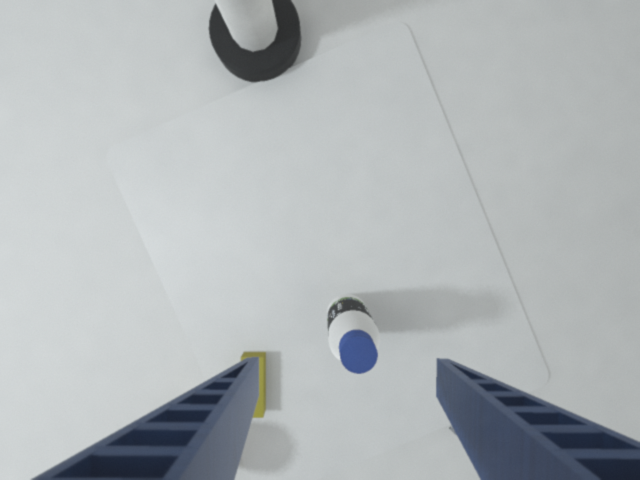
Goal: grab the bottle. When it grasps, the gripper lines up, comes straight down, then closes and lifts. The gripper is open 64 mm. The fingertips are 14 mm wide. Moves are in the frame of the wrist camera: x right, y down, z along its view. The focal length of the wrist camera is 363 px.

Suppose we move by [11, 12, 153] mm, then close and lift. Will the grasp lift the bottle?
No

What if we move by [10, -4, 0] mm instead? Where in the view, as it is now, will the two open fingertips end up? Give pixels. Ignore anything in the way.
[287, 364] and [465, 365]

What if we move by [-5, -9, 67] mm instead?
[271, 314] and [388, 315]
